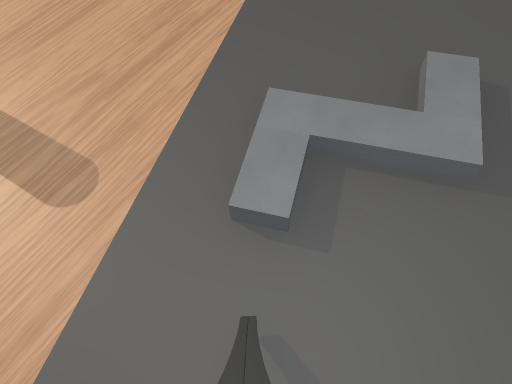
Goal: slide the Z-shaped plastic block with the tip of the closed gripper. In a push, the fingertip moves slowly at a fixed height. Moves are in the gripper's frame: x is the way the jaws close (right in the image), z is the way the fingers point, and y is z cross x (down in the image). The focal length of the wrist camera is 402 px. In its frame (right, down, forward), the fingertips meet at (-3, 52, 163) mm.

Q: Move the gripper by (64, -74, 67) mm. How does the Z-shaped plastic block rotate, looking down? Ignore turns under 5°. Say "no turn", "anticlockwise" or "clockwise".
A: no turn
